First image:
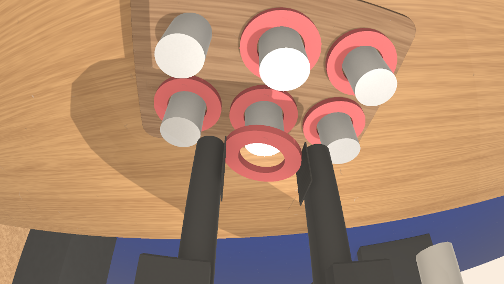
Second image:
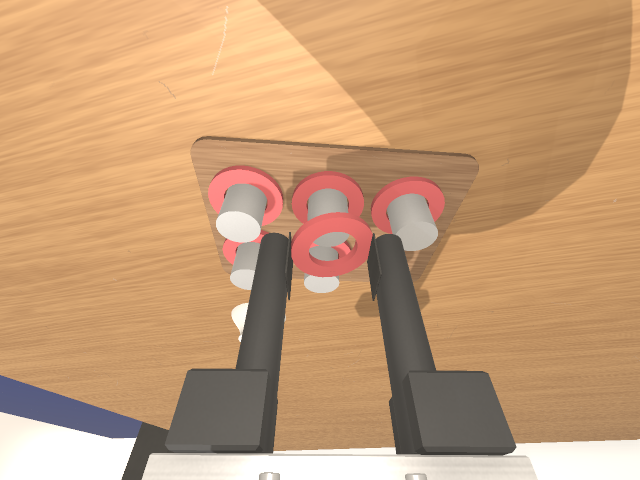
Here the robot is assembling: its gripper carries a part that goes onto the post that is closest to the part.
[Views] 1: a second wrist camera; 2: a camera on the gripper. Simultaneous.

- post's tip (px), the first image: [264, 142]
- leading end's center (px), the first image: [262, 152]
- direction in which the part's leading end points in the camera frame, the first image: [0.17, -0.74, 0.65]
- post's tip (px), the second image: [328, 232]
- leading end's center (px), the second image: [331, 244]
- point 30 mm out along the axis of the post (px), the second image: [329, 282]
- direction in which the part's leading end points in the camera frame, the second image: [-0.15, -0.67, 0.72]
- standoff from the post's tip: 7.6 mm
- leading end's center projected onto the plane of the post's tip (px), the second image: [331, 233]
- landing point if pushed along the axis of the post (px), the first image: [262, 142]
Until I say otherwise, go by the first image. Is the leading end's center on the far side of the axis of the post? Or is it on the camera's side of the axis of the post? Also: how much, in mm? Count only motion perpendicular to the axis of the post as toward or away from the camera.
camera's side, 0.7 mm
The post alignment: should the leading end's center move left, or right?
right
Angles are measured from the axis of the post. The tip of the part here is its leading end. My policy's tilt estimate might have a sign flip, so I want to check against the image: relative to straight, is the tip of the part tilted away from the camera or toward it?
The tip is tilted toward the camera.
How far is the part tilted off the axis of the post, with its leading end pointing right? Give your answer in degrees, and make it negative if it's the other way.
9
